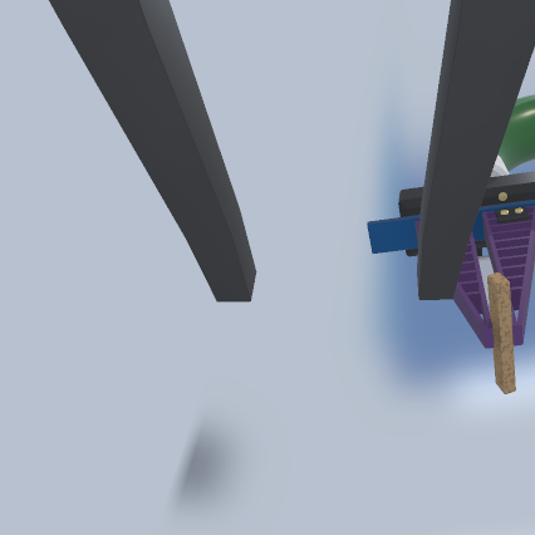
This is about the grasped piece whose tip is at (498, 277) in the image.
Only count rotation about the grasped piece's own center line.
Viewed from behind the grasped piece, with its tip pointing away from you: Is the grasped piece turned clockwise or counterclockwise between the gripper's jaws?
clockwise
